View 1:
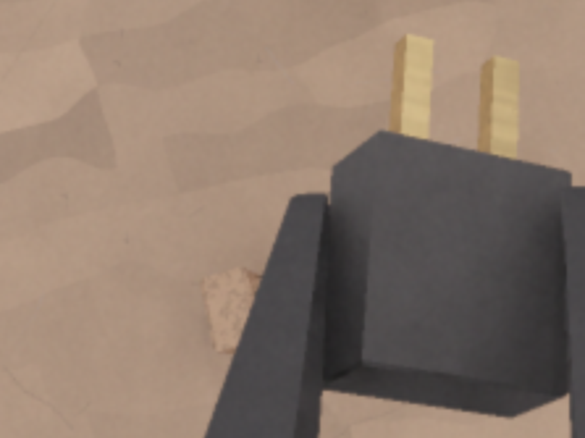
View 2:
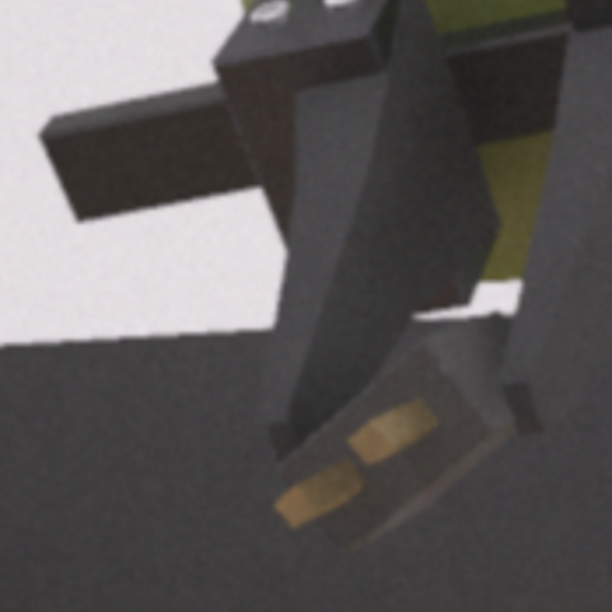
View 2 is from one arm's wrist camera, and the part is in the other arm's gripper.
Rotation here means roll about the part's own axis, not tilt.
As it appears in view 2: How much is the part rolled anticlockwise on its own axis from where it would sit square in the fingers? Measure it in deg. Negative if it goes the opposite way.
29
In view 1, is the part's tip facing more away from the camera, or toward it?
away
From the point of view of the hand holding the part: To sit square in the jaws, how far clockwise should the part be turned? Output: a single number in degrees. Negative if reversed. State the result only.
-29
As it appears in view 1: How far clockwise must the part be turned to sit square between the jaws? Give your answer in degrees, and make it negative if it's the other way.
-29
